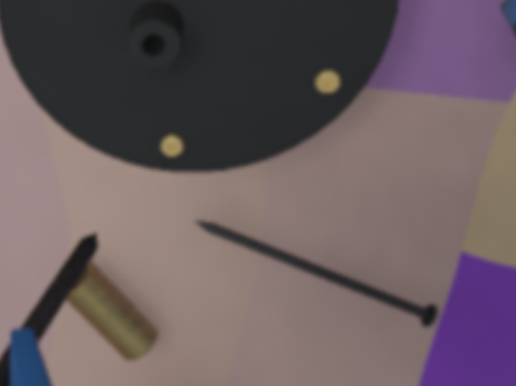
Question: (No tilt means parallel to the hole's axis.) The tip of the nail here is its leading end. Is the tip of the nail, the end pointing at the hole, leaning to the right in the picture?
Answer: Yes
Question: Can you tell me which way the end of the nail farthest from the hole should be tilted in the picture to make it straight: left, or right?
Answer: Right
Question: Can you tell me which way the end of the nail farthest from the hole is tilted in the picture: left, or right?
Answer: Left
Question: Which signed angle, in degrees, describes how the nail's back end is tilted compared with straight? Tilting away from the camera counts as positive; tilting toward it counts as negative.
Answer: -10°
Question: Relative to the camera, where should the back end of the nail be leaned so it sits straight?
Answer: Away from the camera
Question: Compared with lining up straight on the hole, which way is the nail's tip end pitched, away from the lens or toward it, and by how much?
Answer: Away from the lens, 10°
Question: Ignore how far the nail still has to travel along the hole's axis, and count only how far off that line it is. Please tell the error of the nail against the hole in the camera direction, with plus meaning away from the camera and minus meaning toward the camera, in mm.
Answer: +1.3 mm
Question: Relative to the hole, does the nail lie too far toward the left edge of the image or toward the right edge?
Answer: It lies too far toward the left edge.
